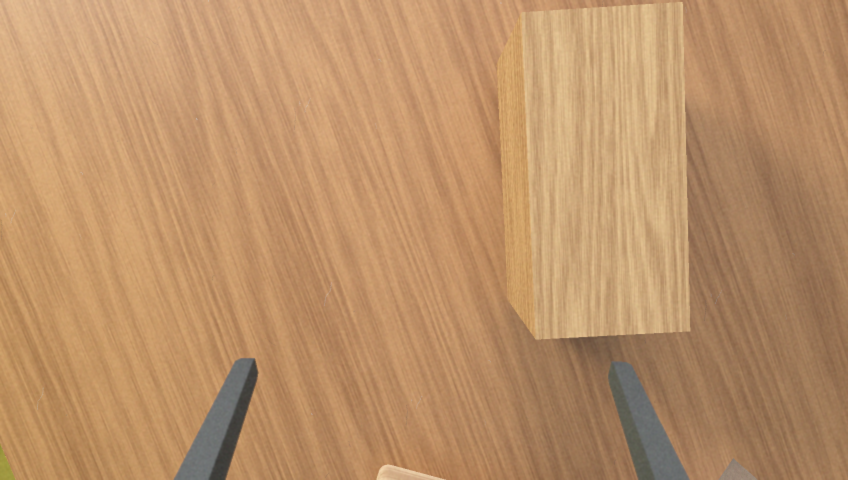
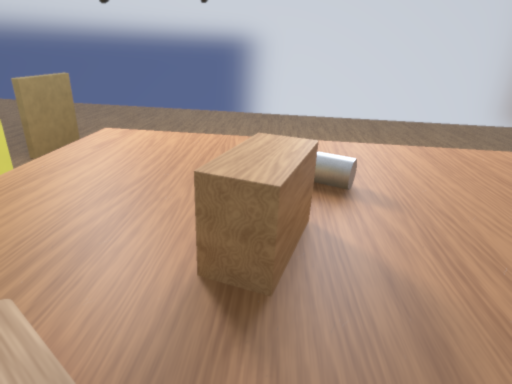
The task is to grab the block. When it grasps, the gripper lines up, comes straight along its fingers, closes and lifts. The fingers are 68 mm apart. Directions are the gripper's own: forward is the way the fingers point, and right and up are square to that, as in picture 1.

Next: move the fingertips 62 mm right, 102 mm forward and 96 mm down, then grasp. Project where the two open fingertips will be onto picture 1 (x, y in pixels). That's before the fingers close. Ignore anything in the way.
(496, 345) and (655, 347)

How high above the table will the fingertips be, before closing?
29 mm

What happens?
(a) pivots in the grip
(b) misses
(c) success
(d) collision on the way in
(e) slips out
b
